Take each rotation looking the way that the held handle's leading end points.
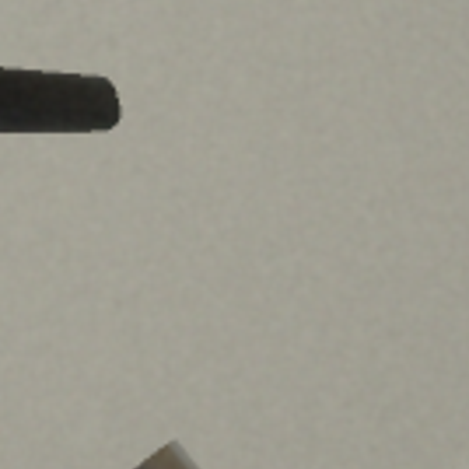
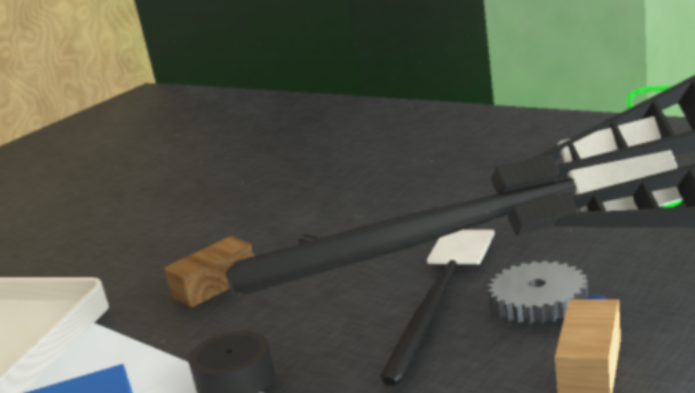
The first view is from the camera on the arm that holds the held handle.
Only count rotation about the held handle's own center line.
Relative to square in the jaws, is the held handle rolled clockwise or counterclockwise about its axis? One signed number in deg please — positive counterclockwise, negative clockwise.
16.3

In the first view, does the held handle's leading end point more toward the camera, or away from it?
away
